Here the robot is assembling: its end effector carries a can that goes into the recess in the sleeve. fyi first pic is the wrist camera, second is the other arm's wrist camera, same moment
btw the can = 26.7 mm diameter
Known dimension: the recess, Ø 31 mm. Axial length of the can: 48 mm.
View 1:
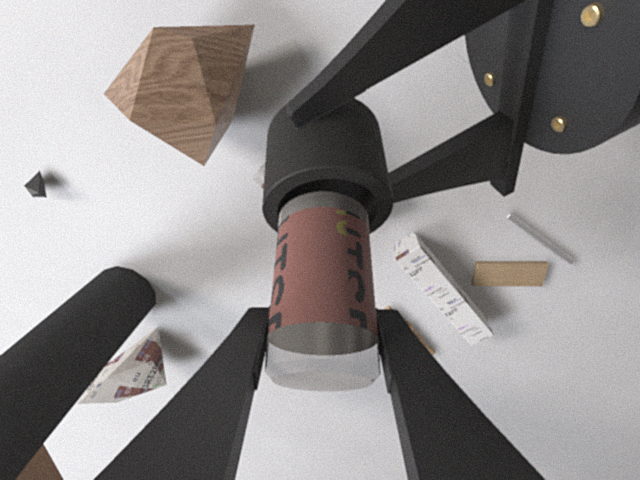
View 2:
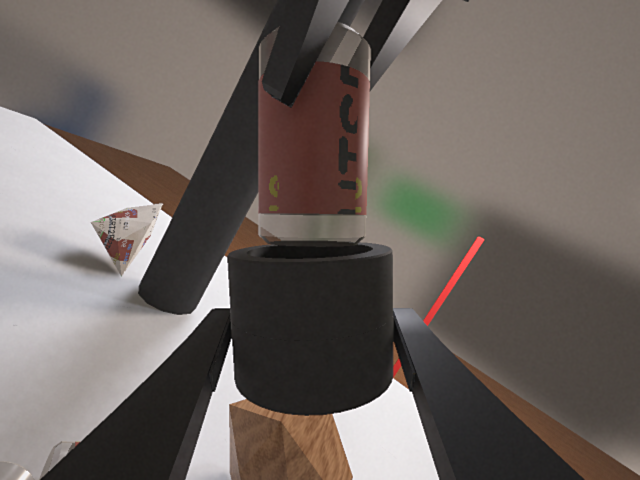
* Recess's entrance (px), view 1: [327, 212]
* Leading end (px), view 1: [323, 216]
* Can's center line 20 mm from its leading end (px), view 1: [323, 274]
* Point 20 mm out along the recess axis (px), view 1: [330, 271]
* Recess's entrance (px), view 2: [309, 249]
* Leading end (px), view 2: [311, 243]
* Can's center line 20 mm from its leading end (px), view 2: [313, 162]
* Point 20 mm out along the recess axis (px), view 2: [307, 167]
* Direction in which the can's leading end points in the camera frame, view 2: [-0.01, 1.00, 0.07]
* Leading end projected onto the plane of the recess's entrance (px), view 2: [312, 248]
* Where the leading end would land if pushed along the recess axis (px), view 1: [323, 212]
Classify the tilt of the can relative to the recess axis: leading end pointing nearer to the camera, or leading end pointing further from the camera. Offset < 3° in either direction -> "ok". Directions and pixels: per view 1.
ok
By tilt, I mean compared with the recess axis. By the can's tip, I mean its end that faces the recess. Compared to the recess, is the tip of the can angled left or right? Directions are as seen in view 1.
Right.
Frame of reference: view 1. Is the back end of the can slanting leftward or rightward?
It slants leftward.
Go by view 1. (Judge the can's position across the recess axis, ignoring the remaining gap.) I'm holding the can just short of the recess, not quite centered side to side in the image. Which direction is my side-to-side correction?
Rightward.
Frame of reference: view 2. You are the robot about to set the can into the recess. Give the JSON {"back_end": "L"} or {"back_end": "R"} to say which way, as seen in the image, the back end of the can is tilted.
{"back_end": "R"}
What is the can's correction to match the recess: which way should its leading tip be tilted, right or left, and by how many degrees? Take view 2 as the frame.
Right, 3 degrees
